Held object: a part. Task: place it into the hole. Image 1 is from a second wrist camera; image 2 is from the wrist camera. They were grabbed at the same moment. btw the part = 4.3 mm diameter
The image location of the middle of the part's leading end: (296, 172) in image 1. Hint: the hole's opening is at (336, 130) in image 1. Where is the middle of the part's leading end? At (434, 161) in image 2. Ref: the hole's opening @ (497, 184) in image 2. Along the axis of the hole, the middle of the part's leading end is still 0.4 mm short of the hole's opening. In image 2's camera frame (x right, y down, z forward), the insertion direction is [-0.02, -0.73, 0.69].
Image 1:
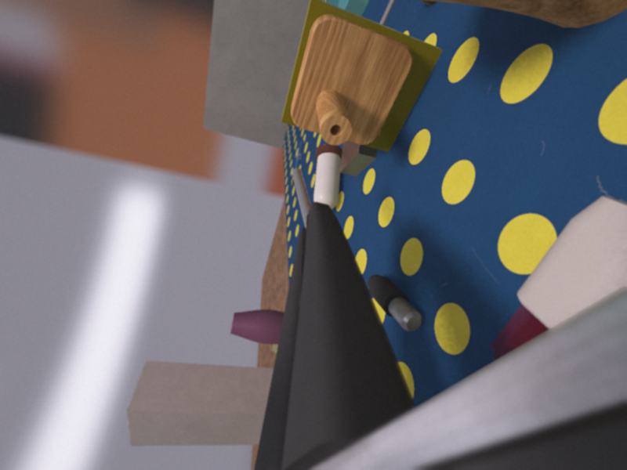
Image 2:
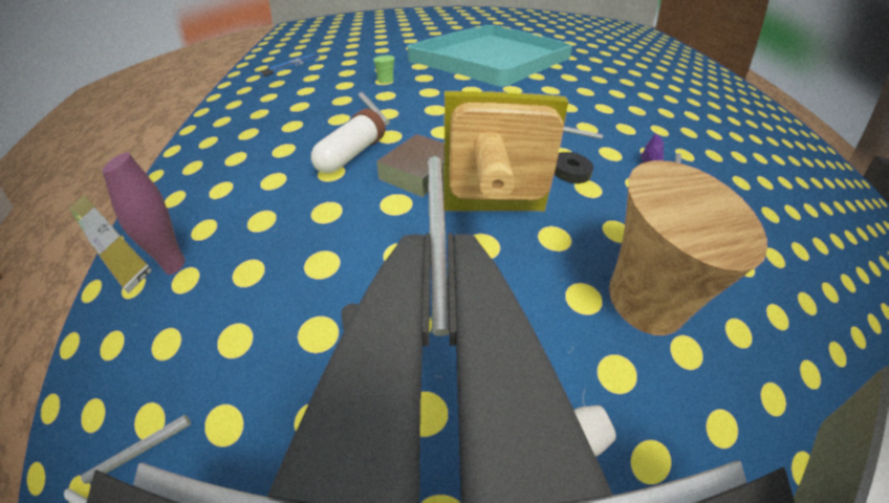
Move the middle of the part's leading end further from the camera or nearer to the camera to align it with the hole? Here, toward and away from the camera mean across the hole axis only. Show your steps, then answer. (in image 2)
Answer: Image 2: tip at (434, 161), hole at (497, 184)
Image 1: tip at (296, 172), hole at (336, 130)
Let g be the gap along the axis, d the offset away from image 2's camera, and s the offset to the right in image 2
s ≈ -21.0 mm
In image 2 it looks -12.5 mm out along the axis: 0.6 g + 0.79 d + 0.1 s = -12.5
In image 1 it looks -21.2 mm across the axis (right is positive): 0.9 d + 0.43 s = -21.2
Solving: g = 0.5 mm, d = -13.5 mm
So: Further
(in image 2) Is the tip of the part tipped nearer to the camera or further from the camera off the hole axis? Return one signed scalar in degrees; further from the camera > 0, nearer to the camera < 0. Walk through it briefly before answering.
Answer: If it were straight, the part would be seen about 33° from end-on
It's seen about 40° from end-on
Its back end leans 40 - 33 = 7° further from the camera, so its tip points nearer to the camera
So: -7
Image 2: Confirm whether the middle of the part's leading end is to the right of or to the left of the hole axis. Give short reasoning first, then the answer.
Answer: Tip at (434, 161), hole at (497, 184)
Gap along the axis ≈ 0.4 mm
Pushed straight in, it lands at (434, 160)
Its miss has a component of 59.7 px to the left
Scale that way ≈ 2.84 px/mm
Offset = 59.7 / 2.84 = 21.0 mm
So: Left
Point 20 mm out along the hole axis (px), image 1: (342, 155)
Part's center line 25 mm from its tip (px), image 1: (306, 208)
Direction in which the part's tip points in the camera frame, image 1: [-0.20, -0.69, 0.69]
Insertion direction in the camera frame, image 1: [-0.07, -0.69, 0.72]
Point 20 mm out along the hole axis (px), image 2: (505, 221)
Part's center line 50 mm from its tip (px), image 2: (439, 288)
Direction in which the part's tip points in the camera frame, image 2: [-0.04, -0.81, 0.58]
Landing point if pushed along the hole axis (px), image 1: (296, 171)
